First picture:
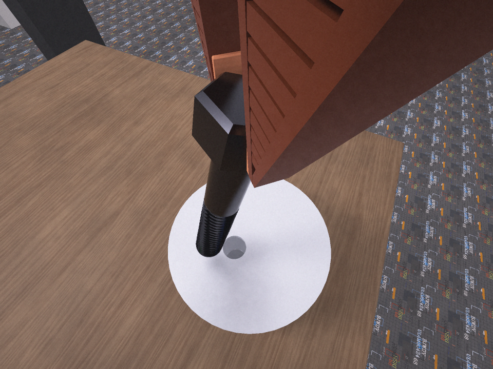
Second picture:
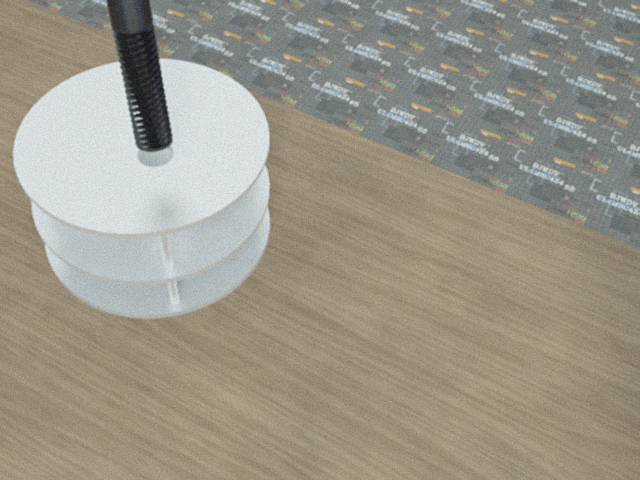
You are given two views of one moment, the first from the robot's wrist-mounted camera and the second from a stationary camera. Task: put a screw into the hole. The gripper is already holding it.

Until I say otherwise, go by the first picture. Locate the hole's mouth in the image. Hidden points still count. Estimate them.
(234, 247)
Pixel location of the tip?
(209, 244)
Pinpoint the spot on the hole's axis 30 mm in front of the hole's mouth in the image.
(232, 235)
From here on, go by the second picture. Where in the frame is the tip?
(154, 143)
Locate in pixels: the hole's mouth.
(155, 154)
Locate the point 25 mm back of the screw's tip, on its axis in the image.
(146, 99)
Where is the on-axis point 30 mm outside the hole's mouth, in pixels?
(148, 113)
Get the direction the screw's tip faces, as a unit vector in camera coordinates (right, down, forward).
[0.03, 0.80, 0.60]
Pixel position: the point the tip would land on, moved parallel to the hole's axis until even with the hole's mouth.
(160, 178)
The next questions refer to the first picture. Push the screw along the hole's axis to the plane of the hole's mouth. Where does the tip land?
(213, 253)
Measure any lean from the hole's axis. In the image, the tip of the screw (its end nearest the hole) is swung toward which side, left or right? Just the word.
left
